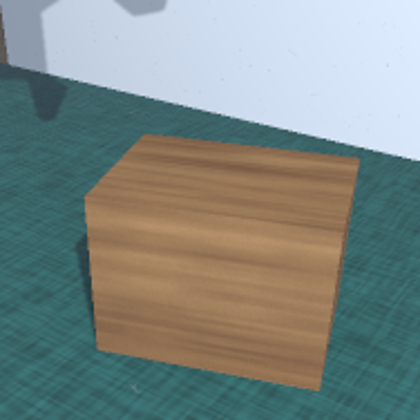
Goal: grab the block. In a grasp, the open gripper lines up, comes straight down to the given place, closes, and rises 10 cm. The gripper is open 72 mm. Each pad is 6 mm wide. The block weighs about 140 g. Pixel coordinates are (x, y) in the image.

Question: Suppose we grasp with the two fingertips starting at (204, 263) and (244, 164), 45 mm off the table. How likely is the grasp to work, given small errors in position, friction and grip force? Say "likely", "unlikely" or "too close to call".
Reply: likely
